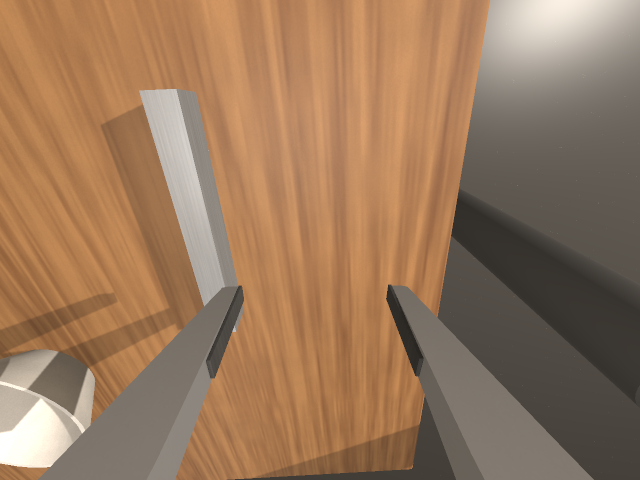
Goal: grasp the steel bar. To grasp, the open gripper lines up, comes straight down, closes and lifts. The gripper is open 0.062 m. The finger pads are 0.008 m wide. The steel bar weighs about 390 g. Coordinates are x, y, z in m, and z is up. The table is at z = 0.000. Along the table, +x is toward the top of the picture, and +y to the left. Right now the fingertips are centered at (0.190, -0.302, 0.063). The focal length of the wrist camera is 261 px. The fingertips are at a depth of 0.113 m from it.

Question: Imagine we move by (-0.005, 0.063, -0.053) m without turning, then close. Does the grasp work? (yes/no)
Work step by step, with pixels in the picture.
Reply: Open fingertips: (162, 246) and (263, 246)
Their height above the table: 0.010 m
Way in: clear.
The fingers overlap it by 0.011 m from their tips.
Width at the pads: 0.016 m
Once gripped, the pads press on it head-on.
Weight: about 390 g
Center of mass: (205, 229), 0.011 m horizontally from the middle of where it's gripped
The pads can hold that.
Answer: yes
